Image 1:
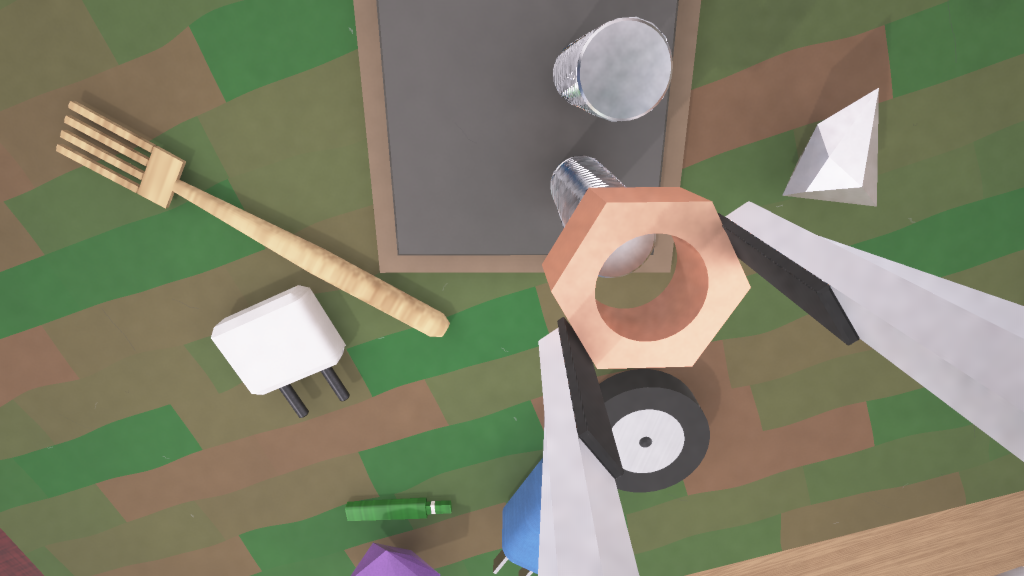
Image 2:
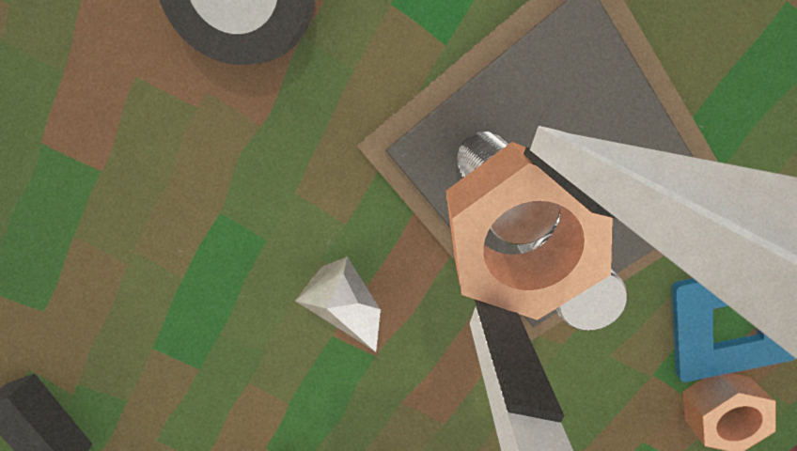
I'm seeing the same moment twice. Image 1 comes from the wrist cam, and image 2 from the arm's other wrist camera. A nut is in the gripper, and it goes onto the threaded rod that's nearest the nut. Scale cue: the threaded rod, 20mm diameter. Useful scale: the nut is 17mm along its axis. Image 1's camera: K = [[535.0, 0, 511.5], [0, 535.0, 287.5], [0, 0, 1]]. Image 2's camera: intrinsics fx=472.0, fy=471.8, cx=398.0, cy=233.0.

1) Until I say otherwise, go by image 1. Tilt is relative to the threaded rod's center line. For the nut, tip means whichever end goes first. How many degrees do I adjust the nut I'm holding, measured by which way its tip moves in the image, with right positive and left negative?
2.9°

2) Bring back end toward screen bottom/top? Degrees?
Toward screen bottom, 2.1°

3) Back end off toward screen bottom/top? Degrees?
Toward screen top, 2.1°

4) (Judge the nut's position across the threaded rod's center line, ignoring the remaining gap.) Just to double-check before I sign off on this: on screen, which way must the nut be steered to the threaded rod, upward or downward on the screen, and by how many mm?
Upward, 3.3 mm
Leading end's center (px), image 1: (628, 262)
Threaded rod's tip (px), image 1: (613, 238)
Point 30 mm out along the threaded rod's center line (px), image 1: (644, 287)
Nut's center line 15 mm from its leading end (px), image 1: (648, 285)
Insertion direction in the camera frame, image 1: [0.00, -0.37, 0.93]
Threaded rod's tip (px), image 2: (523, 211)
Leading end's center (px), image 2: (516, 216)
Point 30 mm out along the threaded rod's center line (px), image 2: (561, 260)
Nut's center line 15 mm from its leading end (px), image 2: (531, 243)
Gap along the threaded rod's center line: 7.1 mm
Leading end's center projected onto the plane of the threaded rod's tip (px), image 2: (509, 206)
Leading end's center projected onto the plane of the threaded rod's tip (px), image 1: (621, 252)
